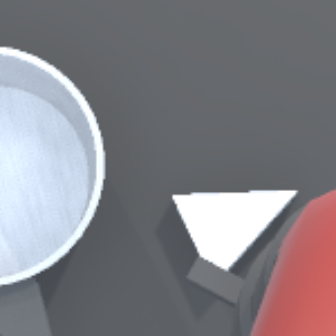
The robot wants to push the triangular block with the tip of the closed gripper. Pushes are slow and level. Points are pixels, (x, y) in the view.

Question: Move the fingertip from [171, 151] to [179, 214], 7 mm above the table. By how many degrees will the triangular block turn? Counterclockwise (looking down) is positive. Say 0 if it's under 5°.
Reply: 20

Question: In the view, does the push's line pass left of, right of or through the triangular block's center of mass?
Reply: Left of it

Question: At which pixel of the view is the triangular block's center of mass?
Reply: [227, 224]
